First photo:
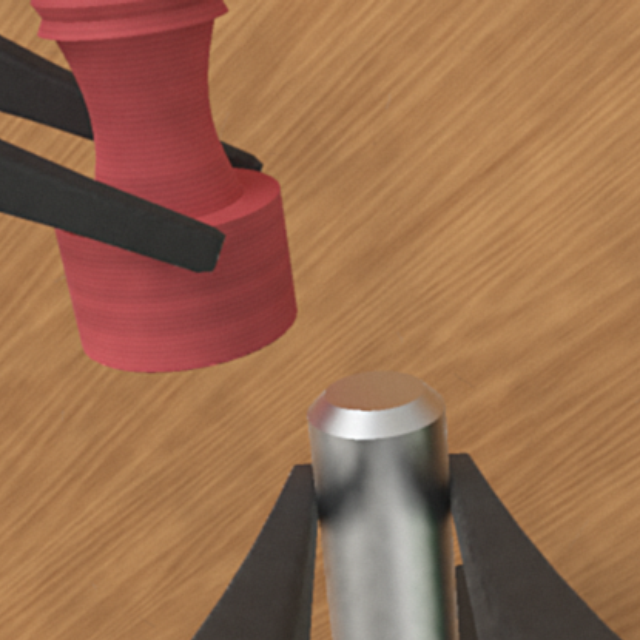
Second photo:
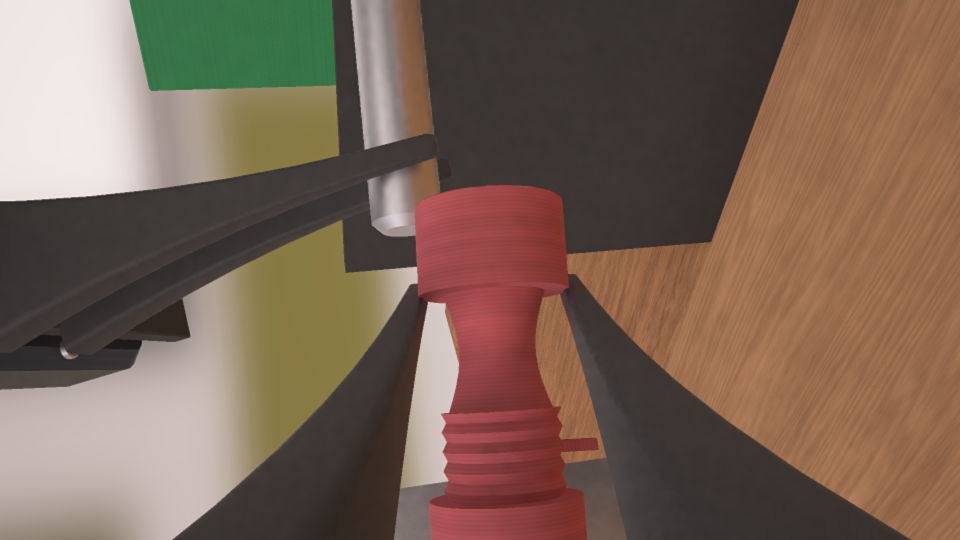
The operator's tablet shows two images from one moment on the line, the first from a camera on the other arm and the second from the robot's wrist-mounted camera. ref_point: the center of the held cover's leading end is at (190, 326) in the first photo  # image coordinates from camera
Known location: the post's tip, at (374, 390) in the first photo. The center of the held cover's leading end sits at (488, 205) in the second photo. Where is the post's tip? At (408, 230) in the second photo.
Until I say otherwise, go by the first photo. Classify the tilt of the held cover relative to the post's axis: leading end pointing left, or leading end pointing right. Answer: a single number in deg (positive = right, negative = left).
1

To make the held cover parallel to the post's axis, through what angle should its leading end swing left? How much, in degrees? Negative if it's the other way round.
1

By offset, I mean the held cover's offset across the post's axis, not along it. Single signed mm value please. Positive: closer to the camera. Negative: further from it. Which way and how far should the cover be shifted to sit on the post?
20

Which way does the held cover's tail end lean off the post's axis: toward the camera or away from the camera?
Toward

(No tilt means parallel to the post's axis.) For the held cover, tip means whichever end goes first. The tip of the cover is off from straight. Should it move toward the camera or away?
toward
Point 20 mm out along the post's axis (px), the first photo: (358, 197)
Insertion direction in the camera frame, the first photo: [0.08, 0.91, 0.42]
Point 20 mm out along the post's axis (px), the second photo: (418, 330)
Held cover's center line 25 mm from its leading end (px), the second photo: (497, 354)
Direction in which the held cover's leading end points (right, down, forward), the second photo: [-0.06, -0.98, 0.17]
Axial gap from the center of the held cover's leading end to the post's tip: 2 mm
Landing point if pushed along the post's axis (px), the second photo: (486, 193)
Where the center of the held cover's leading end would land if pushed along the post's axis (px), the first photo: (193, 343)

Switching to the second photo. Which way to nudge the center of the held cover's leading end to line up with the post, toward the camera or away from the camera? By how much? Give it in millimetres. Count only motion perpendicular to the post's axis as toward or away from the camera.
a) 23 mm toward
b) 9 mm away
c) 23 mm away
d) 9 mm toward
c

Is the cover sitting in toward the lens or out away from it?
in
